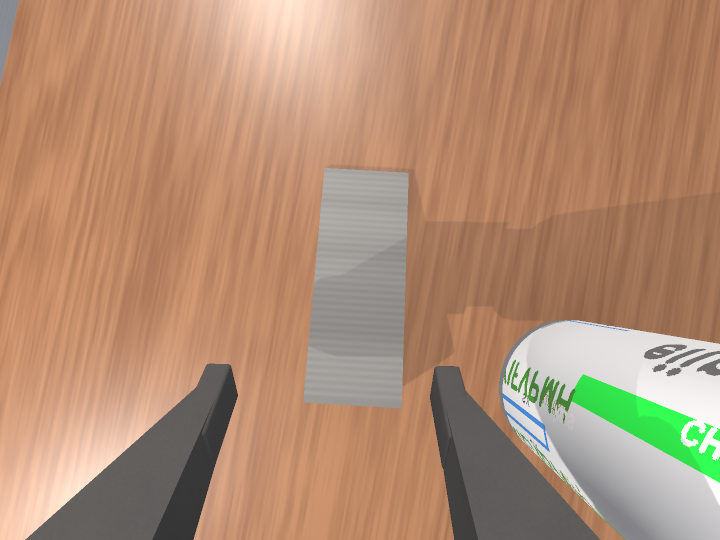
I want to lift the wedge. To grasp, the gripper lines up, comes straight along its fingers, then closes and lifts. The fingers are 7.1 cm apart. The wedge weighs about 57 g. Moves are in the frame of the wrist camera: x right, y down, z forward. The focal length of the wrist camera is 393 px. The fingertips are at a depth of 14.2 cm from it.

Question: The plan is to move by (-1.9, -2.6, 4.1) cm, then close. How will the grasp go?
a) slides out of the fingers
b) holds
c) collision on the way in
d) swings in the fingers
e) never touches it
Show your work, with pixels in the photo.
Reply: Open fingertips: (223, 299) and (375, 301)
Their height above the table: 0.7 cm
Way in: a finger hits the wedge at (379, 352).
Answer: c
